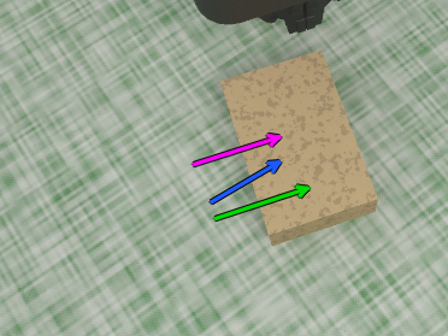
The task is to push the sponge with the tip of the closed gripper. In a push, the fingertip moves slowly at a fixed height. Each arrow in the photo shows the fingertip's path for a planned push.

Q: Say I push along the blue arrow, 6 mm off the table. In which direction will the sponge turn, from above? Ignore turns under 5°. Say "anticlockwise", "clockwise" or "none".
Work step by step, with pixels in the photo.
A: The push goes from (211, 201) to (278, 162).
In the photo, it goes mostly right.
The center of mass is at (297, 146).
The push's line passes through the center of mass.
Pushing right, through the center of mass, slides it with almost no turn.
Answer: none
